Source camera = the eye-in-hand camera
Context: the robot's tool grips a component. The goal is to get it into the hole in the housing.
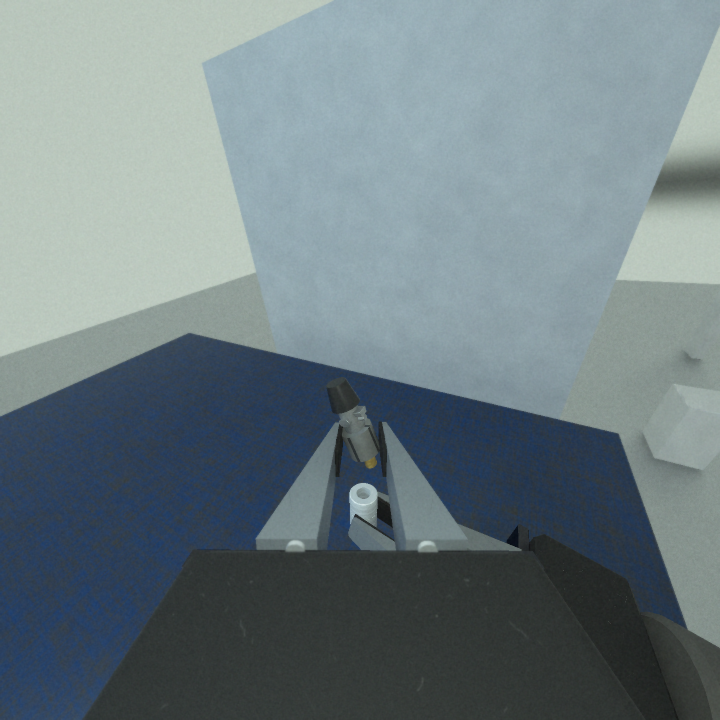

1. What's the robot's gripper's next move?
Swing the component's tail end 20° right, pivoting on its tip. Move the component 0.47 cm left and 1.09 cm closer to the camera. Then guide it straight in.

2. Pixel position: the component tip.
[371, 464]

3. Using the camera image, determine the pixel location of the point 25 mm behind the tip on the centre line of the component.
[356, 430]

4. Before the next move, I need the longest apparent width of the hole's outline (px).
14

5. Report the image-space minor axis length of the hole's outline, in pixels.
11

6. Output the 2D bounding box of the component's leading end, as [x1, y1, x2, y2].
[366, 459, 377, 468]

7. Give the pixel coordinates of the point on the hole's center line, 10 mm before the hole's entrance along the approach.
[363, 479]

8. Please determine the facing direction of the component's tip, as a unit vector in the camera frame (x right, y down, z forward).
[0.36, 0.89, 0.28]

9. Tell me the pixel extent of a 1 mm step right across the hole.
1.7

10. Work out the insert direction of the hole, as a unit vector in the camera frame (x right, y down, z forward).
[0.01, 0.94, 0.33]

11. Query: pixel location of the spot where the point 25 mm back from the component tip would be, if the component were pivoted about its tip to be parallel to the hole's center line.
[372, 428]

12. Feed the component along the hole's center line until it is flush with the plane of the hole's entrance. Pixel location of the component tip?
[371, 479]
